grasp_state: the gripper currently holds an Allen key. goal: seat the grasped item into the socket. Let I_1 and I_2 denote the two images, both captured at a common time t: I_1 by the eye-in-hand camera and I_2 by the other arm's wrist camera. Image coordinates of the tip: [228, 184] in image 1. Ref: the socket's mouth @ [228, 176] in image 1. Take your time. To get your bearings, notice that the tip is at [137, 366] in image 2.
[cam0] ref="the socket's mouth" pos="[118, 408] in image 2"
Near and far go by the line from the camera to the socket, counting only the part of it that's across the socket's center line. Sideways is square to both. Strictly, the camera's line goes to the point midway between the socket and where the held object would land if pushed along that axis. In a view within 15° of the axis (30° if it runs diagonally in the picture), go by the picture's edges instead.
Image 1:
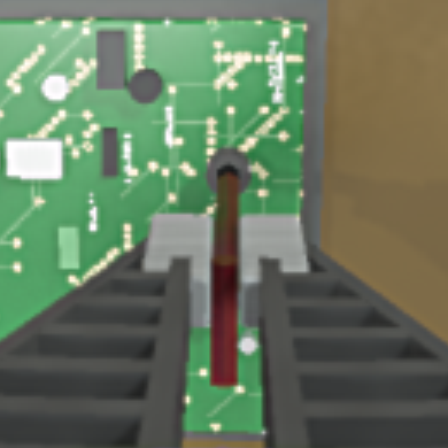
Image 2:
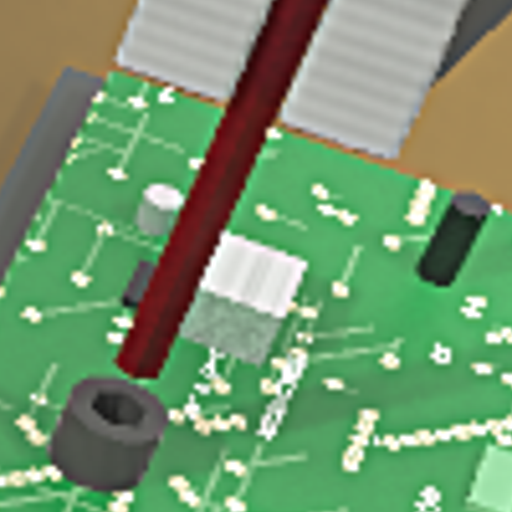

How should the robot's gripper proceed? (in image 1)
It's lined up and straight, so push it straight in.
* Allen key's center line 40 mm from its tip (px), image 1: [225, 260]
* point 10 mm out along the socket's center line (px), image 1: [227, 191]
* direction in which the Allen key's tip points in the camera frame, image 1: [0.02, -0.23, 0.97]
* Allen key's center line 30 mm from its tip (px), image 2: [260, 92]
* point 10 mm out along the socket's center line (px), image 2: [156, 323]
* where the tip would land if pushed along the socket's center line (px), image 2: [118, 408]
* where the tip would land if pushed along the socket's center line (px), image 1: [228, 176]
